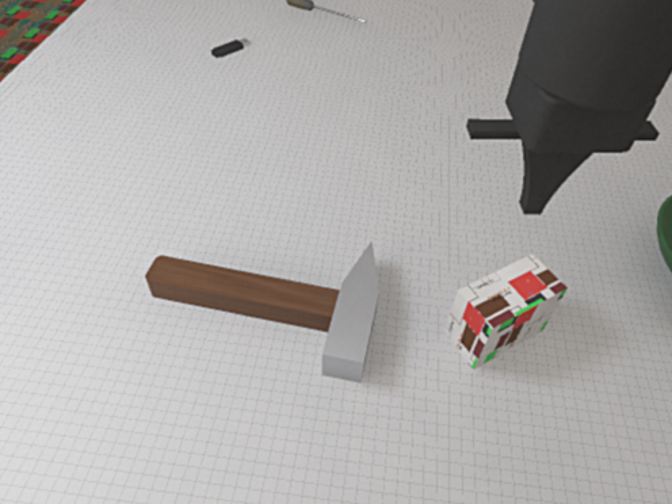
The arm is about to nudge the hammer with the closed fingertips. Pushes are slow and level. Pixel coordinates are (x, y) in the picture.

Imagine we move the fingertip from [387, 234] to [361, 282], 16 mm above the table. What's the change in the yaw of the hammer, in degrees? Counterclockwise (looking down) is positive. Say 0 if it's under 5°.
19
